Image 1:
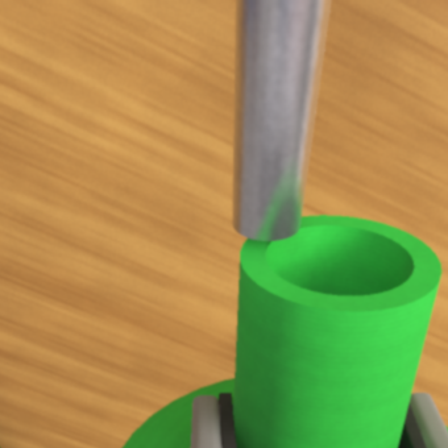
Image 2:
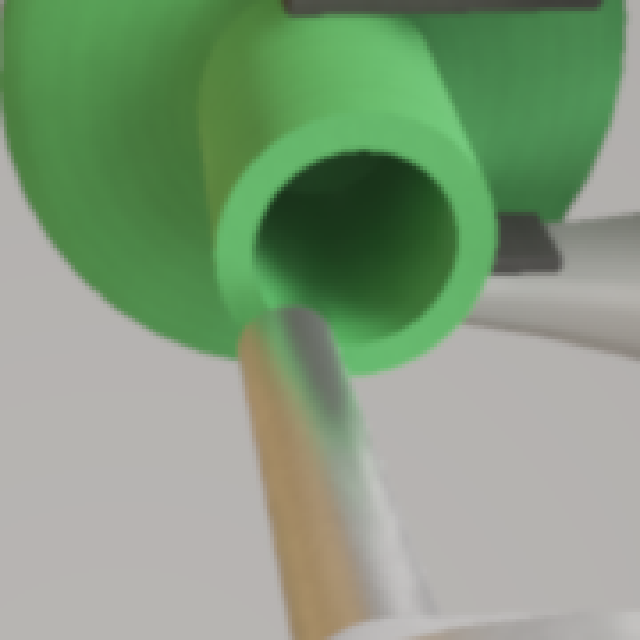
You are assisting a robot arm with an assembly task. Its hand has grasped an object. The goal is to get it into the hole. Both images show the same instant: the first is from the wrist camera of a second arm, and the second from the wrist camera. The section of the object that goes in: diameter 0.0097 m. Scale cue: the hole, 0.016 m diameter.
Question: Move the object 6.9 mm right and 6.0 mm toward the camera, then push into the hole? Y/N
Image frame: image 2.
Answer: No. Swing the object's rear end 3° left, pivoting on its tip. Then make that move, and guide it straight in.
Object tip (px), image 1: (266, 224)
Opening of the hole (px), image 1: (338, 257)
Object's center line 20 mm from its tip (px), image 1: (280, 33)
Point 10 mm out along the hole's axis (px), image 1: (351, 168)
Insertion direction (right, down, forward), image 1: [0.01, 0.78, 0.62]
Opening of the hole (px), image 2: (355, 250)
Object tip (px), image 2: (286, 350)
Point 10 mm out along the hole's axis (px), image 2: (370, 306)
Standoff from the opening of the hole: 1.6 mm
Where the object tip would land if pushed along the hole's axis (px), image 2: (284, 341)
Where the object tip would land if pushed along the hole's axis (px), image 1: (265, 237)

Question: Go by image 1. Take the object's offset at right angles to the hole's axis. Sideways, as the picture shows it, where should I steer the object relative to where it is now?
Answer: Further right

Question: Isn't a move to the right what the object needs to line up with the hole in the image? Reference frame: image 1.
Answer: Yes
